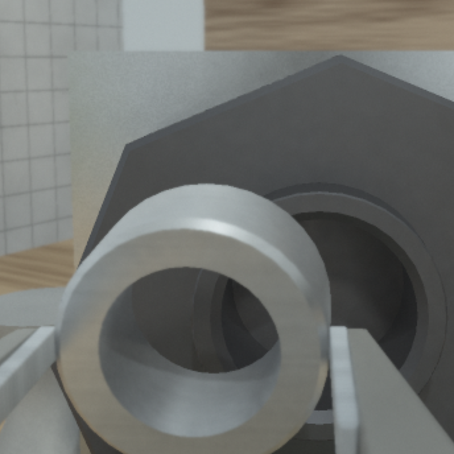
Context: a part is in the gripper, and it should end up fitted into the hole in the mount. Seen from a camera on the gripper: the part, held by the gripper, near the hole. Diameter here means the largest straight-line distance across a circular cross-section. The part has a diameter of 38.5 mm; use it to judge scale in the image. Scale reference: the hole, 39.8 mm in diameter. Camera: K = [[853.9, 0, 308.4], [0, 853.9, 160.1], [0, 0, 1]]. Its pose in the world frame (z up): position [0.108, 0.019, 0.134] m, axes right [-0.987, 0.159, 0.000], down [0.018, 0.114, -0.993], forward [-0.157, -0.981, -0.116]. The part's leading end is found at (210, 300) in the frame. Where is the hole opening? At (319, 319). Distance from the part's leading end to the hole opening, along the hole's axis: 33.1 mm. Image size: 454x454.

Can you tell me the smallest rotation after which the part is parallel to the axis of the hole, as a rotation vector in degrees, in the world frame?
[6, -1, 2]
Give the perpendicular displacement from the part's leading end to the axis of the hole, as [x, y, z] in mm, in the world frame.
[-17.6, 2.8, -13.3]
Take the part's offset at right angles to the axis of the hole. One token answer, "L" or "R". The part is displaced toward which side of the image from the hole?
L
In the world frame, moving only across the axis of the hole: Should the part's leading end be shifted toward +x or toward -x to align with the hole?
-x
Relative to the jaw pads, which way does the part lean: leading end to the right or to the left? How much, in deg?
2 degrees right
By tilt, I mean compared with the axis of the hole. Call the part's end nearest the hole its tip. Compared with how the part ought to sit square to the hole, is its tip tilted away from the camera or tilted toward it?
Toward it
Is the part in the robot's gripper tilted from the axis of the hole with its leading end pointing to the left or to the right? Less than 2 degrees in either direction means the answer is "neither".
neither
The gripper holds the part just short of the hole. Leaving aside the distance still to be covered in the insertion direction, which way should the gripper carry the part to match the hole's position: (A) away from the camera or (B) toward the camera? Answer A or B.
A
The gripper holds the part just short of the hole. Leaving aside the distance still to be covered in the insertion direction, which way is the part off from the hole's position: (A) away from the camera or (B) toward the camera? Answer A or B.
B
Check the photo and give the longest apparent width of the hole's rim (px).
199
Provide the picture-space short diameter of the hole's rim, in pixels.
192
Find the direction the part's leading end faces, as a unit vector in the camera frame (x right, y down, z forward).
[0.04, -0.22, 0.97]
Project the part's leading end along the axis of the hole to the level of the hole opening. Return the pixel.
(229, 253)
